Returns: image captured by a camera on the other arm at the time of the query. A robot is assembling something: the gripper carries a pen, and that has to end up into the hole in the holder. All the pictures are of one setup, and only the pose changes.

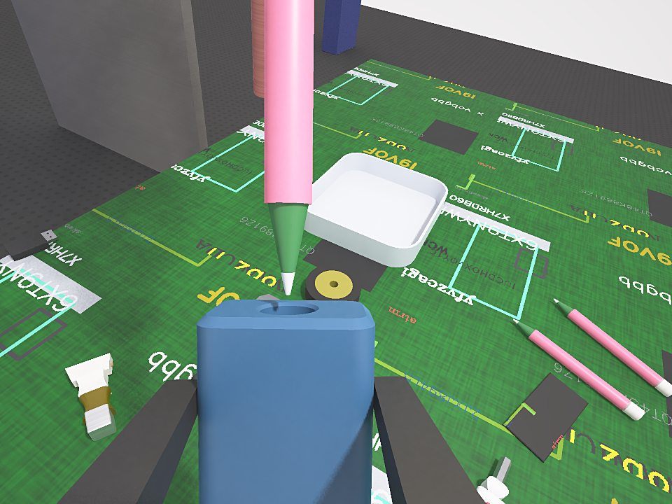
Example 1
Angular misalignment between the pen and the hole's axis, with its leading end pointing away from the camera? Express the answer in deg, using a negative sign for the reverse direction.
0
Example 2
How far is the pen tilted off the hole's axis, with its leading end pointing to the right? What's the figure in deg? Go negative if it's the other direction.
0
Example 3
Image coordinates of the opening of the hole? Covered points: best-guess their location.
[287, 308]

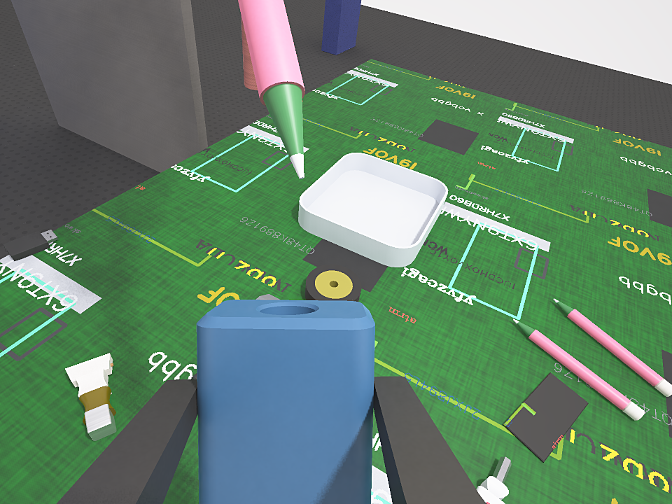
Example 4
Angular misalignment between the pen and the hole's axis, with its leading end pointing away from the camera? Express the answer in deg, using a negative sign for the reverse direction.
-15
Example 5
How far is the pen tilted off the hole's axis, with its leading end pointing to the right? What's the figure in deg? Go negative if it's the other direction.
13
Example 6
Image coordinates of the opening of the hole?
[287, 308]
